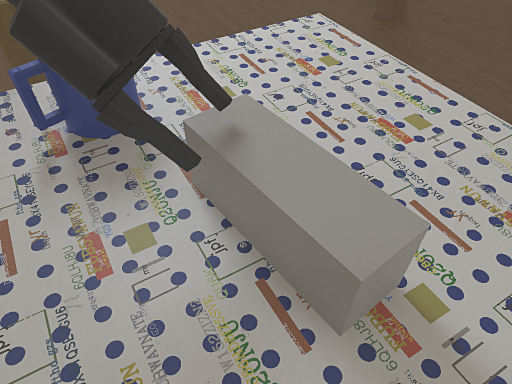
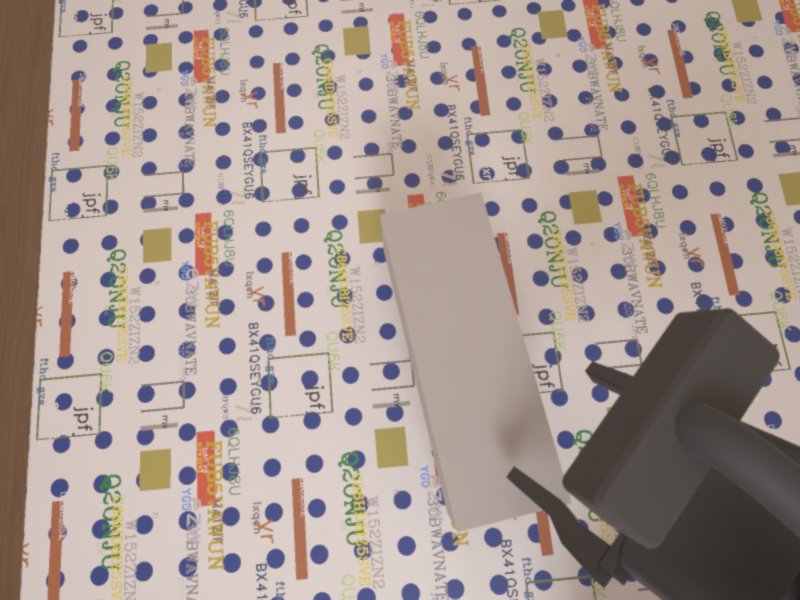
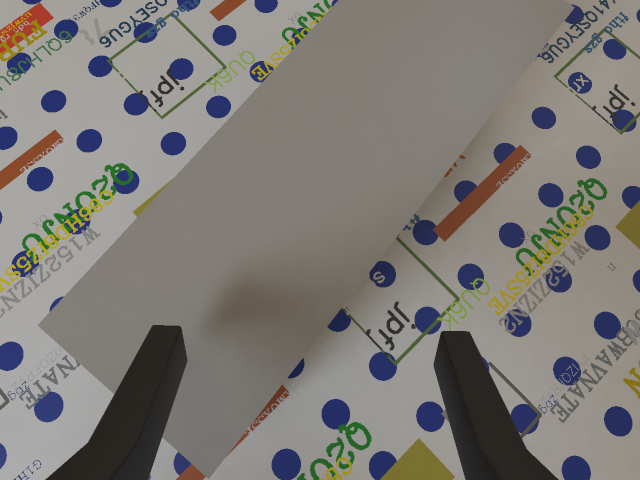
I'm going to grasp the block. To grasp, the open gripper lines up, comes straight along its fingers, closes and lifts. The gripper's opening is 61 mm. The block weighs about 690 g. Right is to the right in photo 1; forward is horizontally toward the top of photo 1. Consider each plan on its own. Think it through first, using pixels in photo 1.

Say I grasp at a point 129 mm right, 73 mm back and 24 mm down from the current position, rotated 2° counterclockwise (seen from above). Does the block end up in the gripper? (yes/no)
Open fingertips: (422, 282) and (415, 202)
Their height above the table: 59 mm
Way in: clear.
The fingers overlap it by 21 mm from their tips.
They meet a corner or a slope.
That's too steep for friction to hold.
Answer: no

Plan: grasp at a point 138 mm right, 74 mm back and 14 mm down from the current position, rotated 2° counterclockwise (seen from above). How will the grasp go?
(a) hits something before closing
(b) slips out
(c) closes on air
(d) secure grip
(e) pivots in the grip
Open fingertips: (445, 276) and (435, 194)
Their height above the table: 68 mm
Way in: clear.
The fingers overlap it by 7 mm from their tips.
They meet a corner or a slope.
That's too steep for friction to hold.
Answer: b
